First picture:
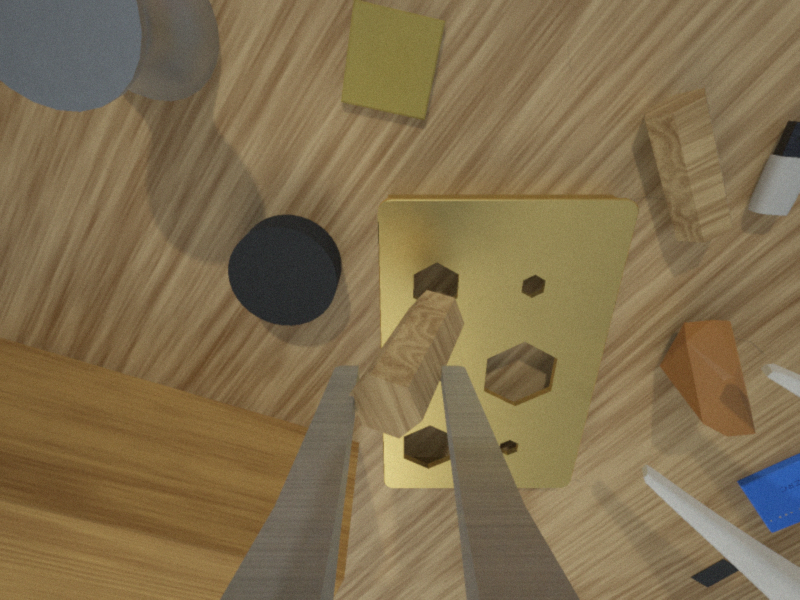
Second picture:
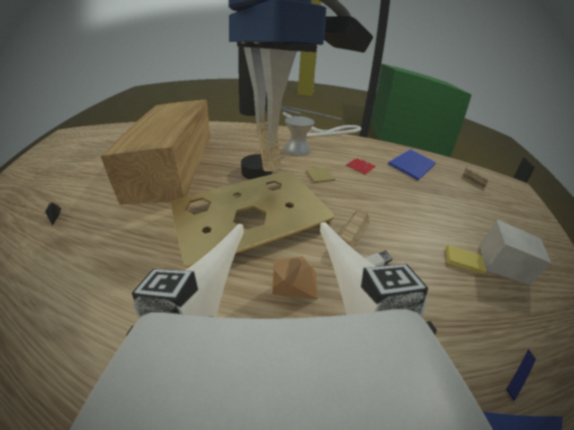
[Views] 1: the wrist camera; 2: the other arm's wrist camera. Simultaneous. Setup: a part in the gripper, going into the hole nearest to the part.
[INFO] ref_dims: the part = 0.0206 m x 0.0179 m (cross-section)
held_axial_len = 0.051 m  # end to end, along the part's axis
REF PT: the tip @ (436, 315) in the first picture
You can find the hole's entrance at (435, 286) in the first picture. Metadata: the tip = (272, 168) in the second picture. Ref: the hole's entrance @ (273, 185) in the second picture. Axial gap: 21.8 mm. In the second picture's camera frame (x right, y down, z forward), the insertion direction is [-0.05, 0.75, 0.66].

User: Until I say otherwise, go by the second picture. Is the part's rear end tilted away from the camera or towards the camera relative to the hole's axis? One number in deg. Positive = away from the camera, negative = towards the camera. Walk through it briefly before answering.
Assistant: If it were straight, the part would be seen about 59° from end-on
It's seen about 77° from end-on
Its rear end leans 77 - 59 = 18° away from the camera, so its tip points towards the camera
So: 18
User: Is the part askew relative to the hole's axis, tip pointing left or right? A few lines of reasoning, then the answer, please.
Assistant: Tip at (272, 168)
50 mm back along its center line: (266, 123)
If it were straight, that would be at (273, 126)
The difference has a component of 7.3 px left
At about 0.98 px/mm, that's 7.3 / 0.98 = 7.4 mm
Its rear end leans asin(7.4 / 50) = 9° that way, so its tip points right
So: Right
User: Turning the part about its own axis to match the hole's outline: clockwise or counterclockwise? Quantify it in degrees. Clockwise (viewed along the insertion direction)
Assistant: 23° clockwise
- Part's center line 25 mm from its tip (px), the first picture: (415, 353)
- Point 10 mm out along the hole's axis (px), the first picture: (437, 297)
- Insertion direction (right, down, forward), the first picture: [0.00, -0.46, 0.89]
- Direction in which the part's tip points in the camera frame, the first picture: [0.33, -0.44, 0.84]
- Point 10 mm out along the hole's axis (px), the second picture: (273, 178)
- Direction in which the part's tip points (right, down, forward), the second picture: [0.11, 0.90, 0.41]
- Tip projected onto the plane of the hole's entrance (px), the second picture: (272, 185)
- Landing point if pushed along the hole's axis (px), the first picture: (432, 289)
